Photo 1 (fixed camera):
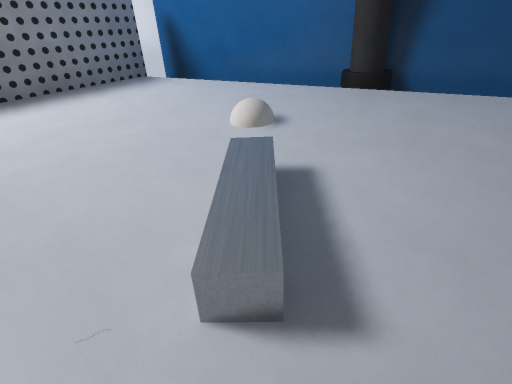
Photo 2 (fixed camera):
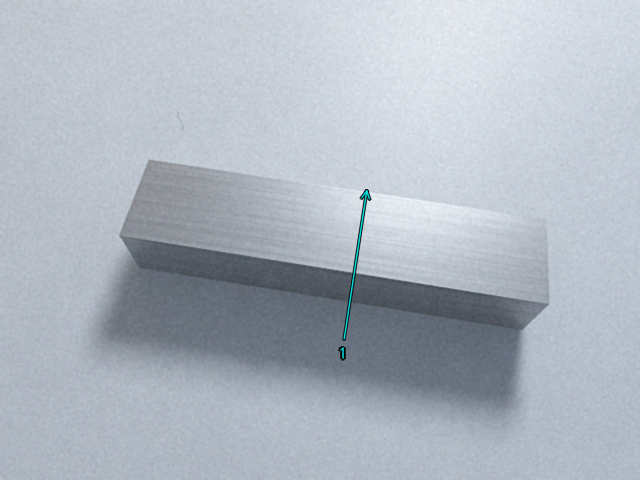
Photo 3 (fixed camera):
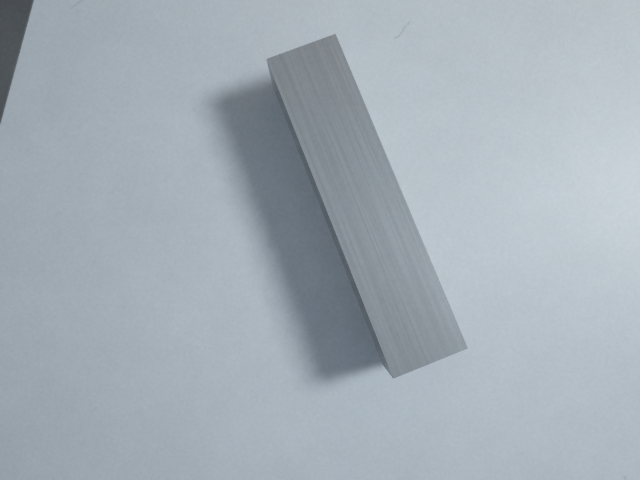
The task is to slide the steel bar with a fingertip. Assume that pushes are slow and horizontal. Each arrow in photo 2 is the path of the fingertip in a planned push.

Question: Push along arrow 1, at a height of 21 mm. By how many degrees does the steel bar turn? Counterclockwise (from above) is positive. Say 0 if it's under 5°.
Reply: 29
